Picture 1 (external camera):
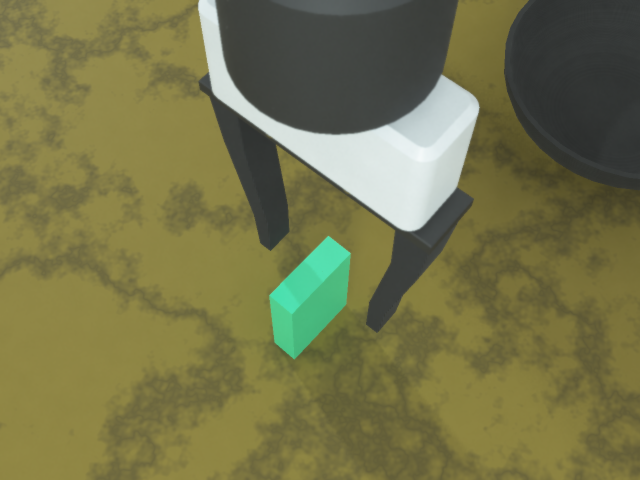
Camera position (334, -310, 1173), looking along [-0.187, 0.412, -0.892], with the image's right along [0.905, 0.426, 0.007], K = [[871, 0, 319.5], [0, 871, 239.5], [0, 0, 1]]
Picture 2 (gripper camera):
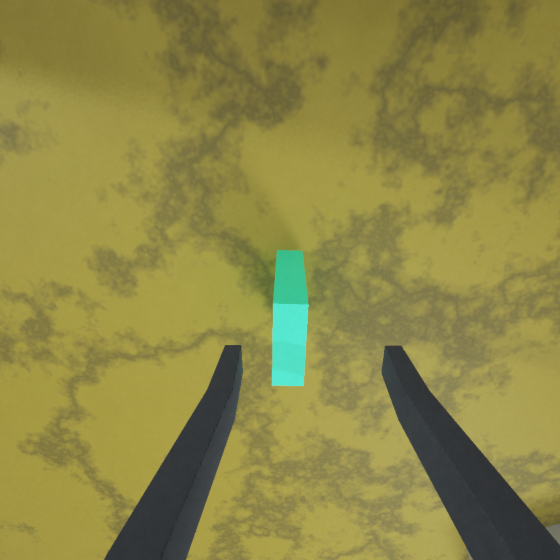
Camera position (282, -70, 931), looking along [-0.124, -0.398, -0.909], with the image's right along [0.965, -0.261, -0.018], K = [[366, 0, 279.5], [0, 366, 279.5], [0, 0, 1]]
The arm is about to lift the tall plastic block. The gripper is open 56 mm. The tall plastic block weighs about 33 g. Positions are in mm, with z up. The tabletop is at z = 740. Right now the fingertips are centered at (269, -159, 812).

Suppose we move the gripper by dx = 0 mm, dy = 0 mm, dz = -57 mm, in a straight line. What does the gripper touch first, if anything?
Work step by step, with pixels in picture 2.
Path of the gripper's tip: (312, 359) to (305, 294)
Height above the table: 72 mm to 15 mm
Nothing is in the way.
Answer: Nothing
